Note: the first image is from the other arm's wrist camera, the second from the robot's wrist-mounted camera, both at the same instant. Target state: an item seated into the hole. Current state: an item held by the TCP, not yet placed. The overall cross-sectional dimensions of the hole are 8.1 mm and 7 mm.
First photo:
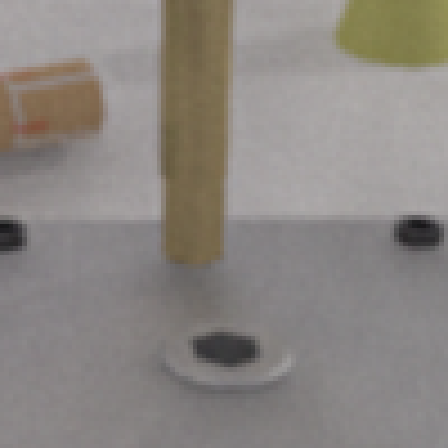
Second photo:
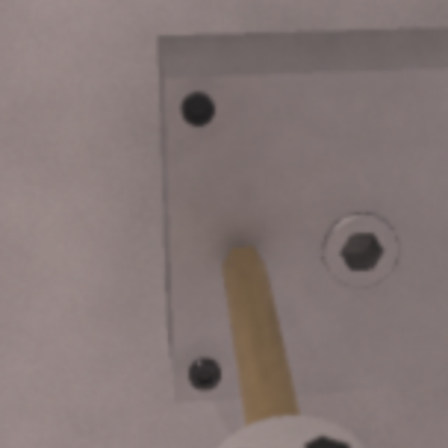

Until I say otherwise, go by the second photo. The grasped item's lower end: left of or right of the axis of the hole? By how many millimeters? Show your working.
Tip at x=243, y=263, hole at x=362, y=252
Gap along the axis ≈ 0.3 mm
Pushed straight in, it lands at x=243, y=263
Its miss has a component of 115.0 px left
Scale that way ≈ 5.68 px/mm
Offset = 115.0 / 5.68 = 20.2 mm
Answer: Left, 20.2 mm
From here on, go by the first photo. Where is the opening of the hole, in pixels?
x=226, y=349
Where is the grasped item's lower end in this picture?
x=191, y=254
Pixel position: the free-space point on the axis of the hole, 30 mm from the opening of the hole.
x=244, y=70
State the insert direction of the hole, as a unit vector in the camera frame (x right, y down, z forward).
[-0.07, 0.79, 0.61]
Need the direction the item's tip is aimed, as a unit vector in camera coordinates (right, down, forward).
[-0.04, 0.80, 0.59]
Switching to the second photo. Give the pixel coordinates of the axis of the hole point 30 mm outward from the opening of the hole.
x=393, y=315
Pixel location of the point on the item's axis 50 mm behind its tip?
x=267, y=391
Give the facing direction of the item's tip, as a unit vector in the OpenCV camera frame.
[-0.12, -0.28, 0.95]
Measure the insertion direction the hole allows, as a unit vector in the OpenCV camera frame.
[-0.14, -0.25, 0.96]
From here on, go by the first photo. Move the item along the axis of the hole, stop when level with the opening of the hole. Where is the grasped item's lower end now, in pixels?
x=191, y=256
